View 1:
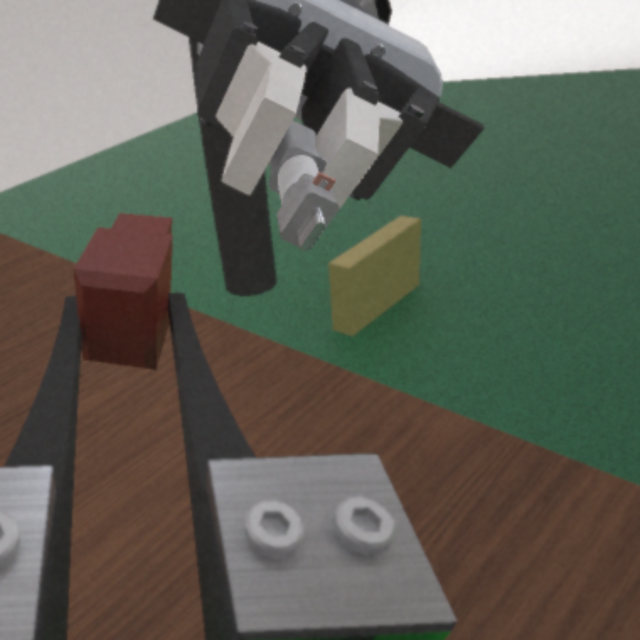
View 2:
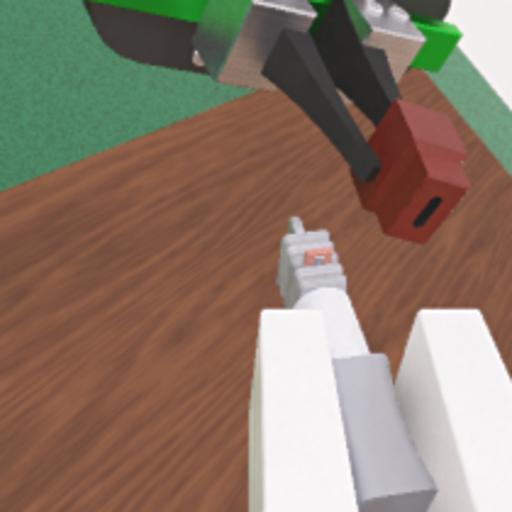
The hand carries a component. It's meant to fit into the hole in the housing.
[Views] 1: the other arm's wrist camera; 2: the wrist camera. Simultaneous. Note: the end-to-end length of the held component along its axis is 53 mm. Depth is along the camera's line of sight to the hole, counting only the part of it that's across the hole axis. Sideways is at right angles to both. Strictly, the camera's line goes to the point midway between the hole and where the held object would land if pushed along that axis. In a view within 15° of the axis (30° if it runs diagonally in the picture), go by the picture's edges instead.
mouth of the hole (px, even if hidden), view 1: [146, 250]
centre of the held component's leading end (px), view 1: [312, 237]
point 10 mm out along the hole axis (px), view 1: [156, 226]
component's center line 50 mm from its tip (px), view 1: [290, 148]
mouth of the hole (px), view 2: [426, 212]
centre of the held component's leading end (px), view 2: [292, 232]
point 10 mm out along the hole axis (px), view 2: [442, 248]
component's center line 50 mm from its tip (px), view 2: [385, 493]
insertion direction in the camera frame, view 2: [-0.07, -0.77, 0.63]
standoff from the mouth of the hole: 14.6 mm
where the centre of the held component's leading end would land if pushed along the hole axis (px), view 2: [278, 178]
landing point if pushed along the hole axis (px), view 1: [315, 276]
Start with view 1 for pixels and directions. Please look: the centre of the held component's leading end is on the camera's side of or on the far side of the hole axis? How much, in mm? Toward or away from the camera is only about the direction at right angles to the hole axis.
far side, 0.3 mm
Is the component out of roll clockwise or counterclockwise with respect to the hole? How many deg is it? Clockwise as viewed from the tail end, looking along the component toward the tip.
counterclockwise, 22 degrees
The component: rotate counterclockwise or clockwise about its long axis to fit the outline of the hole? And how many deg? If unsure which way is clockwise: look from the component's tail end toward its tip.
clockwise, 22 degrees
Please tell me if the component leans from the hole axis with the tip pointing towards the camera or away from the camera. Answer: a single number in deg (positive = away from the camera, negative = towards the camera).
0
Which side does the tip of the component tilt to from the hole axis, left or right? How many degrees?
right, 5 degrees
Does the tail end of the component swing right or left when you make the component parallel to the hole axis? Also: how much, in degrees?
right, 5 degrees
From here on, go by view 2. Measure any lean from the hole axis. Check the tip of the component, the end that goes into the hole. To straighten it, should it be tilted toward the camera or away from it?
Away from it
